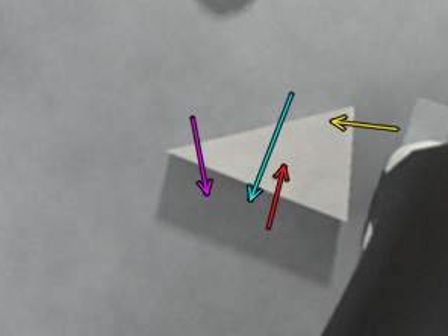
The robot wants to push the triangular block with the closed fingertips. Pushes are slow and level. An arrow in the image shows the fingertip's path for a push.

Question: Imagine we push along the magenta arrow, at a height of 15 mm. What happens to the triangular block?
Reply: It slides, and turns counterclockwise by about 35° (seen from above).

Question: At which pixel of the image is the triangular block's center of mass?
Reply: (287, 160)

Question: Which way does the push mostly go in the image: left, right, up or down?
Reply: down

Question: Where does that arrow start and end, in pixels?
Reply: From (192, 117) to (206, 193)
